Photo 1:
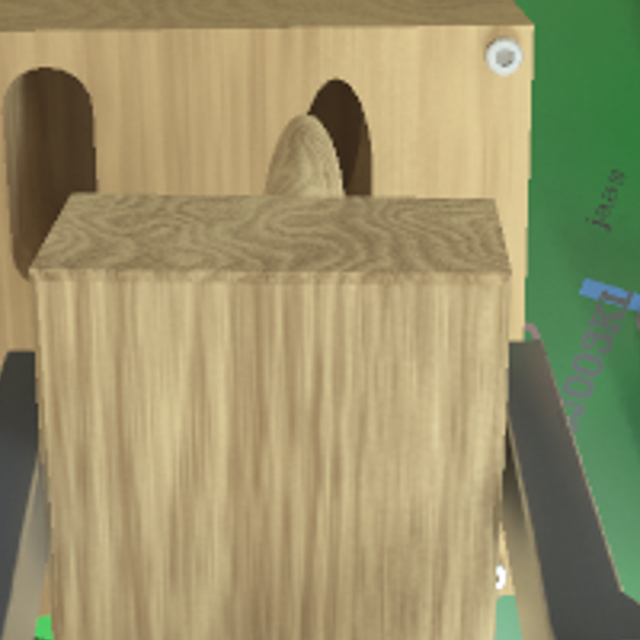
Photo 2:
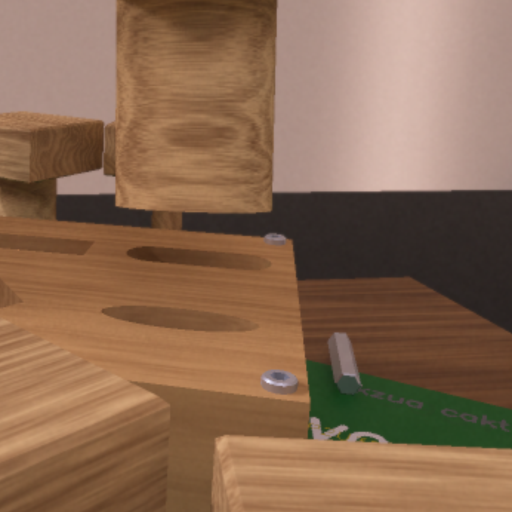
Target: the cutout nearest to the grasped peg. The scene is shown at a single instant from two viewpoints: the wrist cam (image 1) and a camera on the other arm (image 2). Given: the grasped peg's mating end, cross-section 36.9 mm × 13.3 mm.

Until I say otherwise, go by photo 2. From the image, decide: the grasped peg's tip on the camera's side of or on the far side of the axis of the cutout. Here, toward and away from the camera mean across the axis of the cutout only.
far side
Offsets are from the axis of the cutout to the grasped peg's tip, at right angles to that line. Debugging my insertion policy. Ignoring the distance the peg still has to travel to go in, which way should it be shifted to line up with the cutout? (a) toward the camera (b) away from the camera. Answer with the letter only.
a
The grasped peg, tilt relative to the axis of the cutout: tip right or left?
right
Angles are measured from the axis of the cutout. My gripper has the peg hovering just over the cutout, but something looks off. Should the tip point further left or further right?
Further left.
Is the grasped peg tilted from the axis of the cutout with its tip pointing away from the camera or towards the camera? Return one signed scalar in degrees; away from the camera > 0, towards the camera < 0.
-4
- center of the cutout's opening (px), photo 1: (336, 176)
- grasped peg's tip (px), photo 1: (304, 219)
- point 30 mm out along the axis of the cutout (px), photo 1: (344, 235)
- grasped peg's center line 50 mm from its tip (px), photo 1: (286, 371)
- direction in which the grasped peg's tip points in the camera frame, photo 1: [-0.01, -0.28, 0.96]
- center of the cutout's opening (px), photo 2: (178, 318)
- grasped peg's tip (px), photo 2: (191, 207)
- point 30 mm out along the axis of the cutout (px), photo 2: (184, 193)
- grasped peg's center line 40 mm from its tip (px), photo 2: (194, 36)
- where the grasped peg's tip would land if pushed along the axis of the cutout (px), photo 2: (186, 309)
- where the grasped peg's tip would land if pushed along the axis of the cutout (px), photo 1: (301, 170)
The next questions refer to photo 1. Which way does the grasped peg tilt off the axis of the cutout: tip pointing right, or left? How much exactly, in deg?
right, 4°
